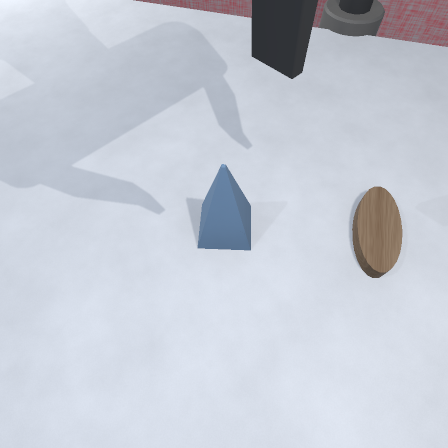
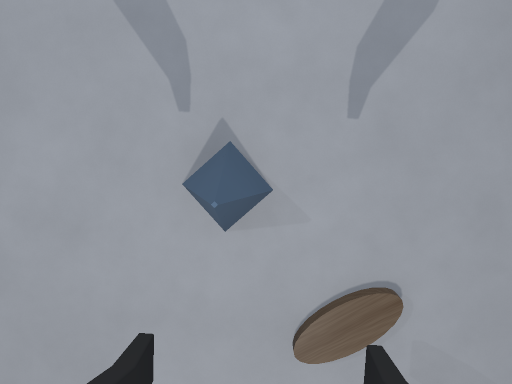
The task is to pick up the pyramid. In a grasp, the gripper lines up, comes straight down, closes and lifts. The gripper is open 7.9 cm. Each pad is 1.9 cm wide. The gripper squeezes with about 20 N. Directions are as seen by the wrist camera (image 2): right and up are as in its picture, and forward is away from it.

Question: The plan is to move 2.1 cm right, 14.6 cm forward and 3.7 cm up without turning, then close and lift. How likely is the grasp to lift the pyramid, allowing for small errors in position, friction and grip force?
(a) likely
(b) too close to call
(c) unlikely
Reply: c

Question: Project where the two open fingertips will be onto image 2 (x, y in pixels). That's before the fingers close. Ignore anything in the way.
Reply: (230, 229) and (345, 235)

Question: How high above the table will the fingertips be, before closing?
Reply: 3.5 cm

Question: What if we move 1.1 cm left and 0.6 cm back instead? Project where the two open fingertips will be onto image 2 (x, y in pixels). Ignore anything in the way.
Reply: (120, 363) and (338, 375)

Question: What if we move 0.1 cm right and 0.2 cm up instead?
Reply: (156, 353) and (367, 364)
